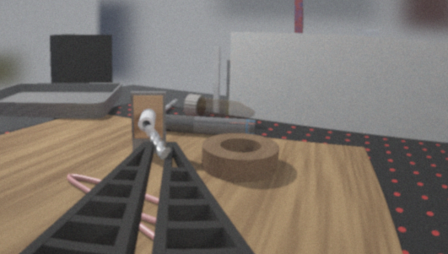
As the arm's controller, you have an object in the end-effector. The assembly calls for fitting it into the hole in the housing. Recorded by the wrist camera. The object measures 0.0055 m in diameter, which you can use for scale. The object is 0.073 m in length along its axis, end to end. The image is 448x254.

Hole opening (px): [146, 124]
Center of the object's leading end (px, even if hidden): [149, 129]
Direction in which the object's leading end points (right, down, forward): [-0.20, 0.03, 0.98]
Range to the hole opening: 18.7 cm
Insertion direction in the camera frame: [-0.06, -0.14, 0.99]
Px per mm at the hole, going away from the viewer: 1.5
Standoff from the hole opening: 8.1 mm
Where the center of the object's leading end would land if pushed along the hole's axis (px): [149, 125]

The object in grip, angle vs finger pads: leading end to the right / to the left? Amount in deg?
Left, 11°

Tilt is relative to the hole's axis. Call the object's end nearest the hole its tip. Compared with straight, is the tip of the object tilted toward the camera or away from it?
The tip is tilted 11° away from the camera.

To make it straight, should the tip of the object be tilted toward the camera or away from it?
The tip should be tilted 11° toward the camera.

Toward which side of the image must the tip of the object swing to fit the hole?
Right

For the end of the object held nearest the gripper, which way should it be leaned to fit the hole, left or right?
left
